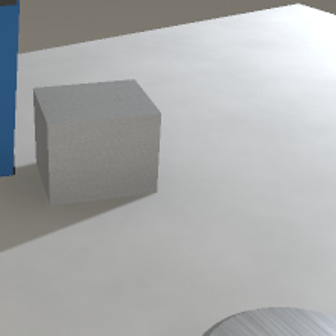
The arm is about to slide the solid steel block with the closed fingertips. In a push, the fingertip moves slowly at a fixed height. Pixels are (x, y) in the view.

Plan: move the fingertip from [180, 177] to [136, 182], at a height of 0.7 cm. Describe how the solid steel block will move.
It slides, and turns clockwise by about 5° (seen from above).
